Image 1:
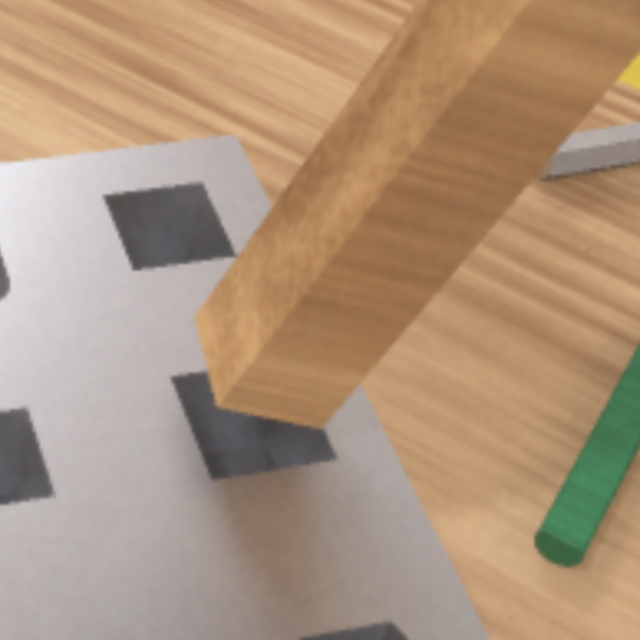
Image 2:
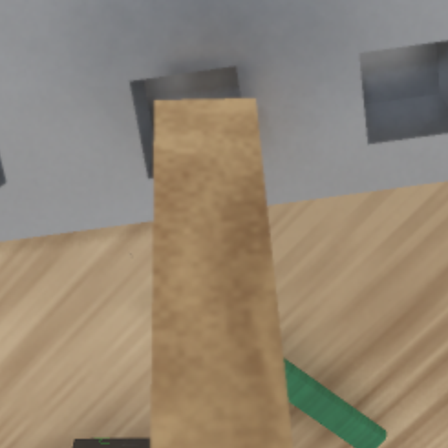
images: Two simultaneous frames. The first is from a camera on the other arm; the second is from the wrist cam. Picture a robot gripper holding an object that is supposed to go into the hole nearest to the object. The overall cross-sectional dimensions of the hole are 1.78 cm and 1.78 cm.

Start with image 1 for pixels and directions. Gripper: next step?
Tilt the object's tail end 17° to the left and 10° toward the viewer, pivoting on its tip. Roll it 8° anticlockwise, as seen from its tail end. Move the object 1.0 mm to the right and 2.3 mm toward the viewer. Then slide it straight in.
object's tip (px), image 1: (257, 372)
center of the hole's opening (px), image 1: (252, 417)
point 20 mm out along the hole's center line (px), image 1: (279, 320)
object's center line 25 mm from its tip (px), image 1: (355, 244)
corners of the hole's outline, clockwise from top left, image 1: (169, 376), (290, 358), (338, 459), (211, 480)
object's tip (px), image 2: (205, 137)
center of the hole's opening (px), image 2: (191, 123)
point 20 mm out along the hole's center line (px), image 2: (188, 169)
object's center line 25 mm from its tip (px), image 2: (210, 250)
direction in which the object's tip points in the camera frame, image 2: [-0.04, -0.68, 0.73]
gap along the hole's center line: 6.6 mm
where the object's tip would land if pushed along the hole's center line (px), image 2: (205, 123)
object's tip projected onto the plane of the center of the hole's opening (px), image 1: (248, 402)
